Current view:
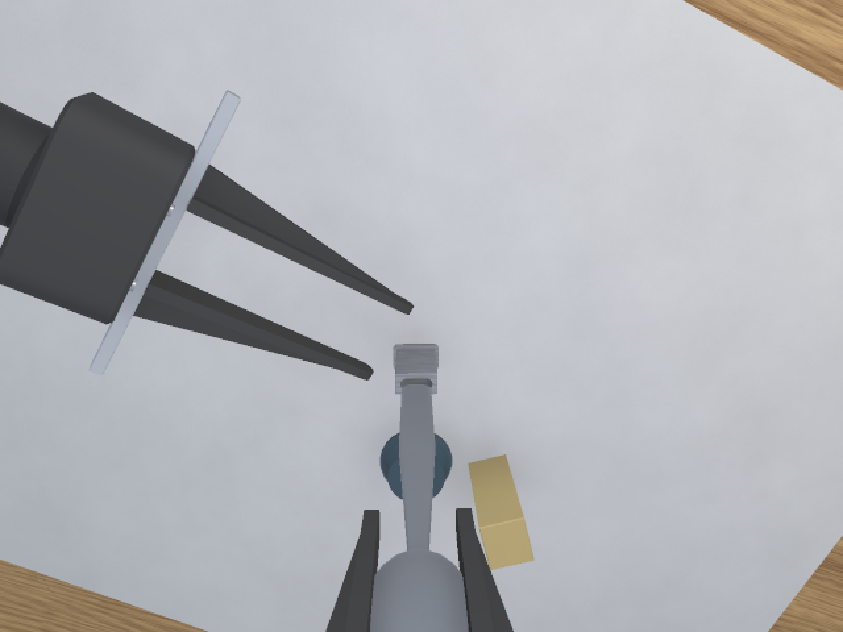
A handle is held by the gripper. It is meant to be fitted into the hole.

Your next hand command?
It's lined up and straight, so slide it straight in.
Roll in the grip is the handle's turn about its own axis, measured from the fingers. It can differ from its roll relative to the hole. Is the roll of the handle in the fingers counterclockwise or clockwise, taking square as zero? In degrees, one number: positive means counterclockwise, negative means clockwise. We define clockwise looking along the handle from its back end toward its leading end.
0
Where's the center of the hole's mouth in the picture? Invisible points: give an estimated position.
x=416, y=384
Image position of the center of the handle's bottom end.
x=416, y=386
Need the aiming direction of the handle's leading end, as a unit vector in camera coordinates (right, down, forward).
[-0.02, -0.29, 0.96]
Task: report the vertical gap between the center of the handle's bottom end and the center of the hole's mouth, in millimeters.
3
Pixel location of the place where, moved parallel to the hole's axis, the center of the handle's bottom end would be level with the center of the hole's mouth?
x=416, y=384
